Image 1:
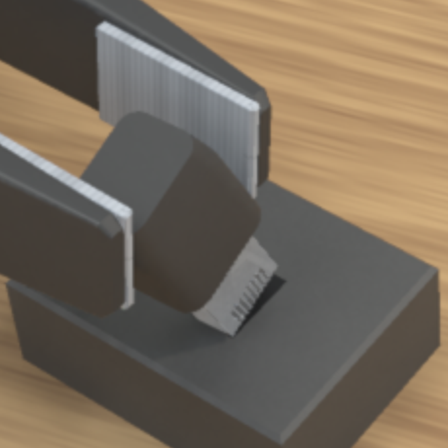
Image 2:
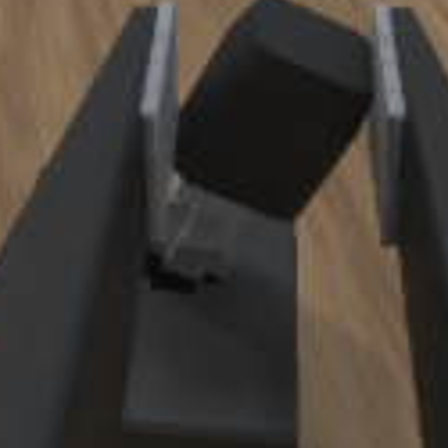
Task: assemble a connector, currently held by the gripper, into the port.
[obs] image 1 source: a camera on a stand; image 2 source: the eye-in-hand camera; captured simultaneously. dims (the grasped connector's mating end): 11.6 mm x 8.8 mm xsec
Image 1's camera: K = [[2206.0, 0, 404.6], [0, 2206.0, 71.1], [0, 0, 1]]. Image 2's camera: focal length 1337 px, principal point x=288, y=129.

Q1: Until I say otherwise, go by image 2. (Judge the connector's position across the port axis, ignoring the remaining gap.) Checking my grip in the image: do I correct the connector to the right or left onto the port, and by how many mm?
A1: Left, 0.9 mm

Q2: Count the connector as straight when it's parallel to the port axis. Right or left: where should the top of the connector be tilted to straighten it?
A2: left

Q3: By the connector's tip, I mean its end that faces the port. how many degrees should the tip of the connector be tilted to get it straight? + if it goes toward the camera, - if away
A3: +6°

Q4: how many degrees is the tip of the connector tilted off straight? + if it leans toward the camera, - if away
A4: -6°

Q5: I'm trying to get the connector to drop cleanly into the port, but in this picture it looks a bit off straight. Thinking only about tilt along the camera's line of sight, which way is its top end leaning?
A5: Toward the camera
